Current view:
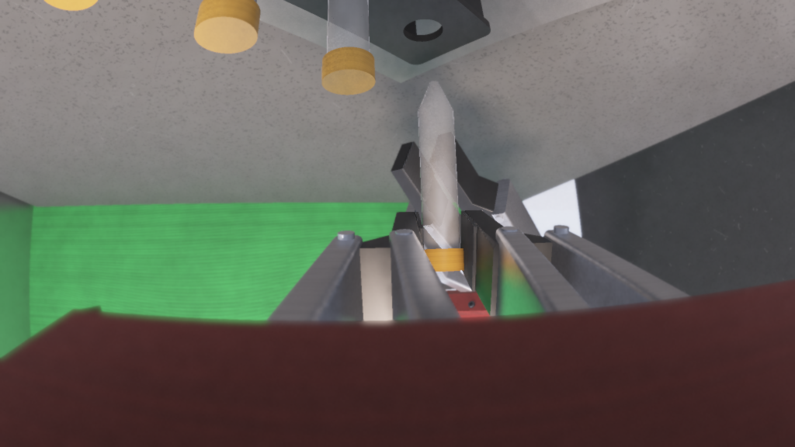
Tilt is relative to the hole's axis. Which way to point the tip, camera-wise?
Away from the camera.
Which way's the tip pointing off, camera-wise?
Toward the camera.
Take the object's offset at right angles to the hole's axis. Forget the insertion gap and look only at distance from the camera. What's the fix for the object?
Move it toward the camera.
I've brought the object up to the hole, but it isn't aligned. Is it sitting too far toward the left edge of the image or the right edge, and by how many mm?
The right edge, 2.2 mm
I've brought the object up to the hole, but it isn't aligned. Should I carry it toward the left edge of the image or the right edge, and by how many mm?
The left edge, 2.2 mm
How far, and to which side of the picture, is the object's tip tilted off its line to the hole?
2° to the right
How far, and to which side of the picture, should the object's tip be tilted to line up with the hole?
2° to the left
